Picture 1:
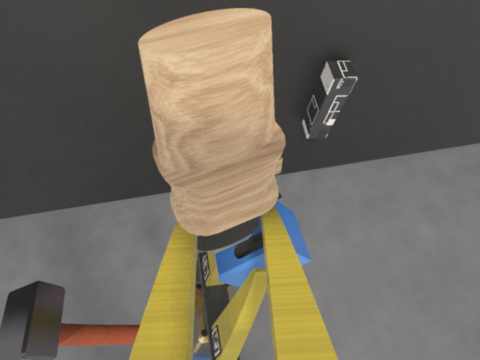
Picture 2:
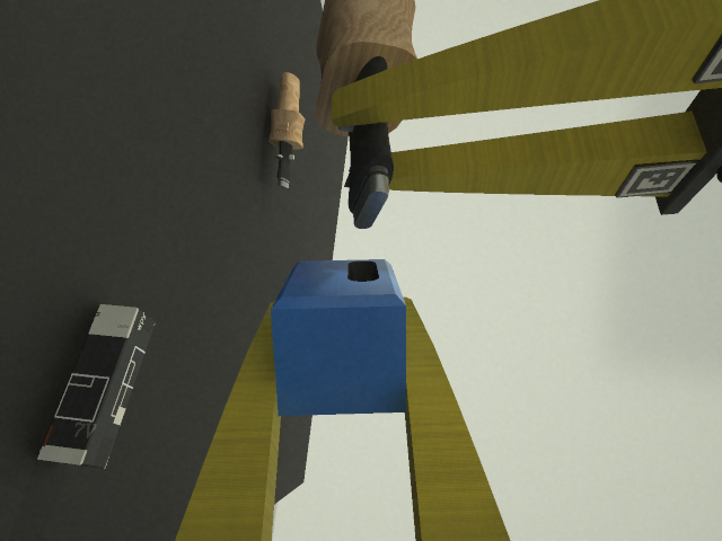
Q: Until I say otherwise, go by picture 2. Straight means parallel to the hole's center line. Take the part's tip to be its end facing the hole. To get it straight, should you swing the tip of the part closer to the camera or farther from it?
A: farther
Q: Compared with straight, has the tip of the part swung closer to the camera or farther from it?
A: closer
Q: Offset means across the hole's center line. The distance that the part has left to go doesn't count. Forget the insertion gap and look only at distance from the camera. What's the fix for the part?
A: Move it away from the camera.
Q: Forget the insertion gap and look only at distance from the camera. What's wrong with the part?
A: Too close to the camera.
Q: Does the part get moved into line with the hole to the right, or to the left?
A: left
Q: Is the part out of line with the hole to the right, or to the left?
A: right
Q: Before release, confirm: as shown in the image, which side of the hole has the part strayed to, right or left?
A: Right
